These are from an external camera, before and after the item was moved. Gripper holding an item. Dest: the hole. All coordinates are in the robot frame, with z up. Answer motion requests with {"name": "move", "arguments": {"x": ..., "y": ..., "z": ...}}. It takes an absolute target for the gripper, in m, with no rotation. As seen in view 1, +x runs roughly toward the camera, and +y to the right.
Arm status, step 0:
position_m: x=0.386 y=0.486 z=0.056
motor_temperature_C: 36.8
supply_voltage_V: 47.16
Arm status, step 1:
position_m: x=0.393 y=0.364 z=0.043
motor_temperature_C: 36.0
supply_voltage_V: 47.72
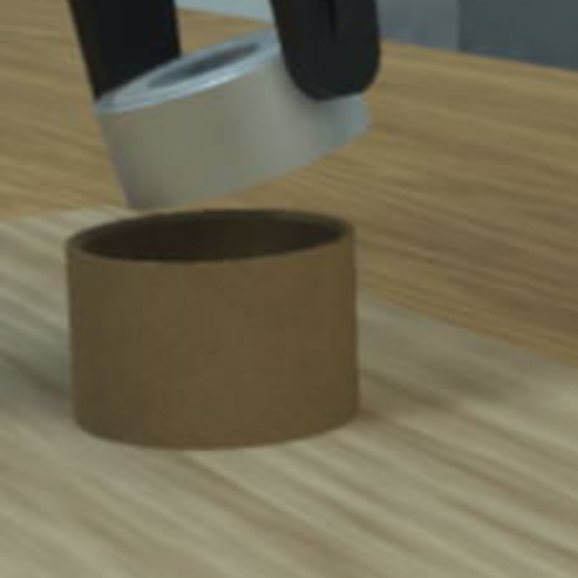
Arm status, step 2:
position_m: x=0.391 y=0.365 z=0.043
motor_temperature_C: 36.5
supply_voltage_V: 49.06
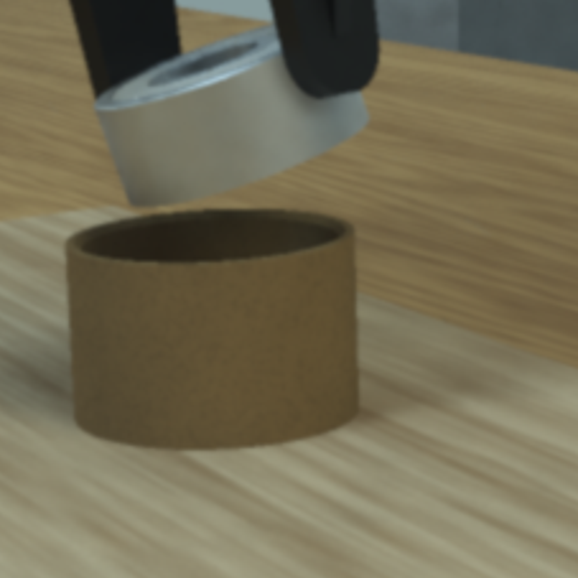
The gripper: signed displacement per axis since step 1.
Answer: x=-0.002 y=0.001 z=0.000
